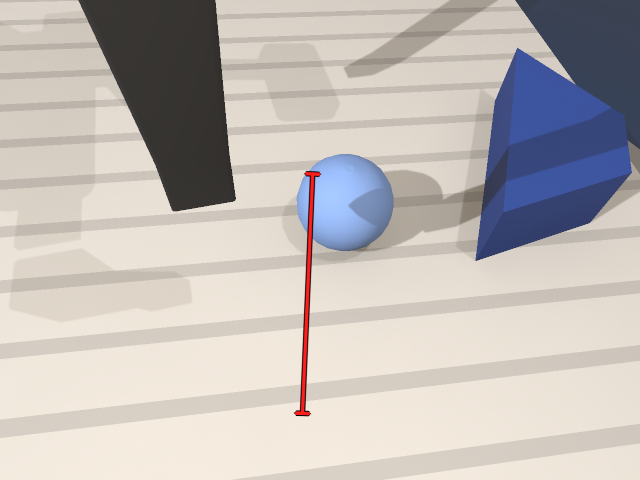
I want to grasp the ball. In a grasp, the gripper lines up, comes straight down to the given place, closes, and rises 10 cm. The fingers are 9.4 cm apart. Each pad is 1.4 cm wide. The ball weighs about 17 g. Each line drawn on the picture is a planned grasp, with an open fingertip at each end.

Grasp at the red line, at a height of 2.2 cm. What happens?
A finger hits the ball on the way in.
